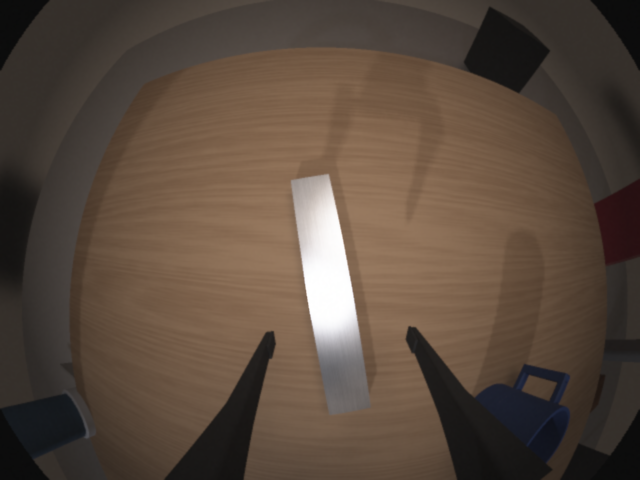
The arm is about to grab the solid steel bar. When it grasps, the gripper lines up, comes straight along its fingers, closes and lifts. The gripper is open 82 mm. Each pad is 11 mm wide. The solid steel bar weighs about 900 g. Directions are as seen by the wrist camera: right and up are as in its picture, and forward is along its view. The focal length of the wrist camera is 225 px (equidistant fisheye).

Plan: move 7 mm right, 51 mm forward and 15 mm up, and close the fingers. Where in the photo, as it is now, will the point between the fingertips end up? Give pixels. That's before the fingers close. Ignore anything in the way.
[345, 294]

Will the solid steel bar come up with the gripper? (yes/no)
yes

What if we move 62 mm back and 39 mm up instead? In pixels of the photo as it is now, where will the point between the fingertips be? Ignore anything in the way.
[364, 305]

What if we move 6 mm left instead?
[331, 337]

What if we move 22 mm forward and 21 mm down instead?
[339, 350]

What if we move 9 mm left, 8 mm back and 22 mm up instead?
[327, 308]
